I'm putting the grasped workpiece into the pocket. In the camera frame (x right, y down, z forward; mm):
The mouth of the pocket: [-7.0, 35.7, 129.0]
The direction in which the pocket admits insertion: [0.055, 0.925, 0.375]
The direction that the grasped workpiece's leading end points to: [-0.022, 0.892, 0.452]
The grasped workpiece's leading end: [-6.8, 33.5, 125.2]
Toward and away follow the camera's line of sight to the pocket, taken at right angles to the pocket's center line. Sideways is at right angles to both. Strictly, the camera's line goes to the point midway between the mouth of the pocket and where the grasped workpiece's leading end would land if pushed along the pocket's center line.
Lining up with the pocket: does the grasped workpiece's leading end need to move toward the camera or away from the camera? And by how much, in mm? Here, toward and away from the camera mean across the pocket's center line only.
Away, 2.8 mm
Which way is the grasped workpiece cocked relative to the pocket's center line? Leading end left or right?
Left
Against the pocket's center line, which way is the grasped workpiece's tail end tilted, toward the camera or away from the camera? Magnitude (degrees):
Toward, 5°
